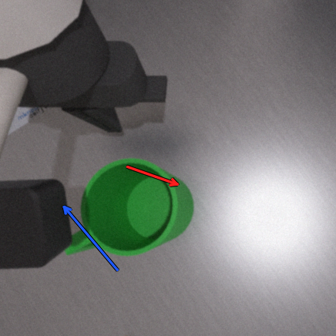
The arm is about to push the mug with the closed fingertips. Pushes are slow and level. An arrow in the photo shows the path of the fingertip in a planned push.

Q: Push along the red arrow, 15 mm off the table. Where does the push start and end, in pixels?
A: From (127, 166) to (177, 184)

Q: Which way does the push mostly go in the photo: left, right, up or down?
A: right

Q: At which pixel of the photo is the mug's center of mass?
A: (142, 210)

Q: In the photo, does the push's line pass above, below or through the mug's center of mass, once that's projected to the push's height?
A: Above it

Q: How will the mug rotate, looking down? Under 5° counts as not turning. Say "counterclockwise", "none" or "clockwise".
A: clockwise
